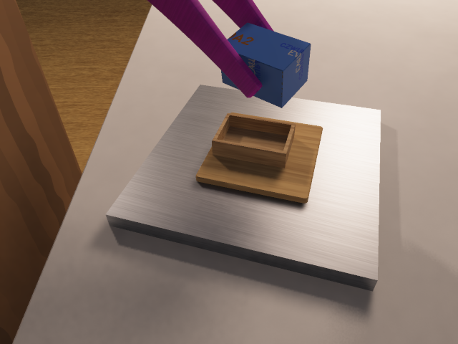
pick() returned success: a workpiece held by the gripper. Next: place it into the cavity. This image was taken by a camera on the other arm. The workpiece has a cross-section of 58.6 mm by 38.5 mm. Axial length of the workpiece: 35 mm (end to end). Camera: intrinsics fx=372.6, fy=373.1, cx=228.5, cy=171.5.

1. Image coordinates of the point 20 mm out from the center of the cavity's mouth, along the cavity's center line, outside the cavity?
(255, 113)
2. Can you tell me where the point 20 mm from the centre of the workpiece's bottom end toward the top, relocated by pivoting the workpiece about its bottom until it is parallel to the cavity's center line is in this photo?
(265, 59)
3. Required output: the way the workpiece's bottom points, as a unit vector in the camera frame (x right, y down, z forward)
[0.09, 0.61, 0.79]
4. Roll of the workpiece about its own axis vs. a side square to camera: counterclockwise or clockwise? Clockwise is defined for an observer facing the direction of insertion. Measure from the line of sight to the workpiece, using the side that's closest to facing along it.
clockwise
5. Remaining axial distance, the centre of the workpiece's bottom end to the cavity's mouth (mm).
47.4 mm
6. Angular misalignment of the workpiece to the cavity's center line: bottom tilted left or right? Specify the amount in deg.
3° right
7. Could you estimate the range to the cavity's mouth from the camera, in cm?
34.1 cm
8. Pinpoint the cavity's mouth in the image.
(254, 132)
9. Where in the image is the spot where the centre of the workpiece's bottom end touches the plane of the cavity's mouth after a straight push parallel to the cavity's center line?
(262, 129)
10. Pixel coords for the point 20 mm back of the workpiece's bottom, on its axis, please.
(264, 61)
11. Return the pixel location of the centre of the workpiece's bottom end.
(264, 82)
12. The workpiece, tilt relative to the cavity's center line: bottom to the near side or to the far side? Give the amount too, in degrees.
10° to the far side
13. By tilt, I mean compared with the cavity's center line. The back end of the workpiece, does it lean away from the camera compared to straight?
No
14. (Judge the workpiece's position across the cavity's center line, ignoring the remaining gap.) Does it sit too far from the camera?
Yes.
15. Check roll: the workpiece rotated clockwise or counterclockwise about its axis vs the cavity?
clockwise
